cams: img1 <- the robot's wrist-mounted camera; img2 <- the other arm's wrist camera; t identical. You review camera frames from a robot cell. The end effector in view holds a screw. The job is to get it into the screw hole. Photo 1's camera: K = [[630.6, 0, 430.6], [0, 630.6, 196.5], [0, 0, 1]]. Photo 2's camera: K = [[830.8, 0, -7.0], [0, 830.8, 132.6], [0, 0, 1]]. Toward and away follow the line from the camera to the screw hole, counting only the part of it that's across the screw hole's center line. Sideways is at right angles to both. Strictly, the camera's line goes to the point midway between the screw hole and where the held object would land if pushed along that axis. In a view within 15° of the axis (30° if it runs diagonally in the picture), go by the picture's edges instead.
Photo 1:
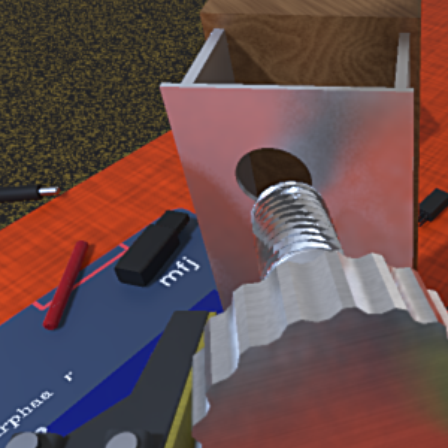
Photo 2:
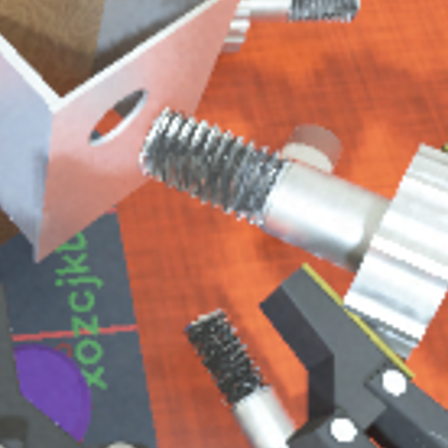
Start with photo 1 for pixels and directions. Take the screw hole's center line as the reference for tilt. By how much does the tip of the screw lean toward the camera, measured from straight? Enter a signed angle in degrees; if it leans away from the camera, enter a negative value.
-16°
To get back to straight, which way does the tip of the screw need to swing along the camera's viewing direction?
Toward the camera
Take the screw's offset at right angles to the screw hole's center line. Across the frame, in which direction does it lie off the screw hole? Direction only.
right
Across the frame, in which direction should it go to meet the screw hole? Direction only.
left
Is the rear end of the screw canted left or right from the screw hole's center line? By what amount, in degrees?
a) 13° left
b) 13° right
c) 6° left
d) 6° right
b
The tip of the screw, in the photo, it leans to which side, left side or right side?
left
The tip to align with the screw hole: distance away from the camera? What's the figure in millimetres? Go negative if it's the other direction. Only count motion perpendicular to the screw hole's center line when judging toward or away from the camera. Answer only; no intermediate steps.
-2.2
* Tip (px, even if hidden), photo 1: [289, 213]
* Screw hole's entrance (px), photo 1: [273, 178]
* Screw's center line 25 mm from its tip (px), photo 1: [303, 265]
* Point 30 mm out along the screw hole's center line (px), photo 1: [249, 257]
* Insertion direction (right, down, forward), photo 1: [0.00, -0.64, 0.77]
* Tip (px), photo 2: [155, 139]
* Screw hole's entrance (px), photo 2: [118, 118]
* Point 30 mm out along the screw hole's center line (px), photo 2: [199, 202]
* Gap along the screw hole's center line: 9.4 mm
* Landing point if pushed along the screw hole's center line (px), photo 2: [131, 115]
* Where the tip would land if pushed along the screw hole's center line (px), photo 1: [295, 190]
